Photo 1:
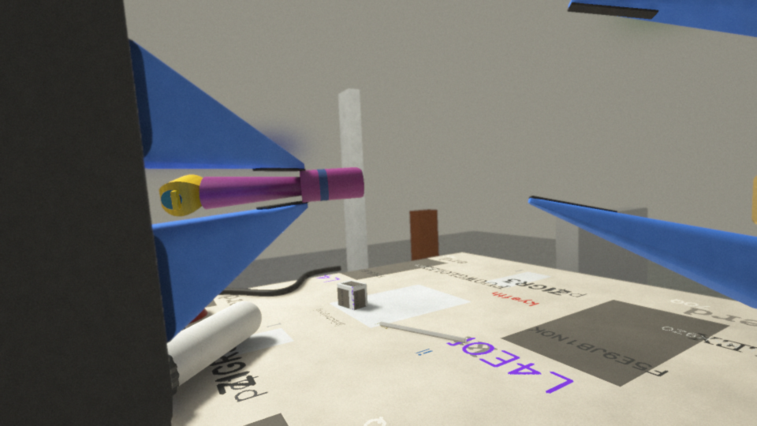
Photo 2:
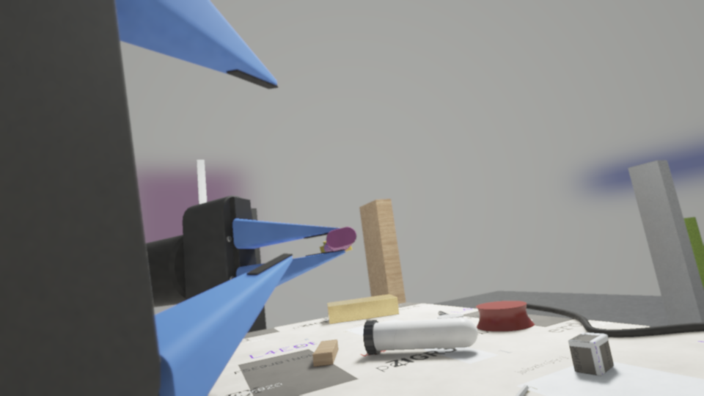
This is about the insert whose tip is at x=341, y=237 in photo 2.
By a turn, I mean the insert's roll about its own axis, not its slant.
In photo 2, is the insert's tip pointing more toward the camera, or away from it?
Toward
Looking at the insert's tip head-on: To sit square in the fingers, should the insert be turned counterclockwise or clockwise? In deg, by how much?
8 degrees clockwise
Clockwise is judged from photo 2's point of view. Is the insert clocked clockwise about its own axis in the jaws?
No
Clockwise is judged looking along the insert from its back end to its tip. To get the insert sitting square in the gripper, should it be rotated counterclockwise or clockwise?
Counterclockwise
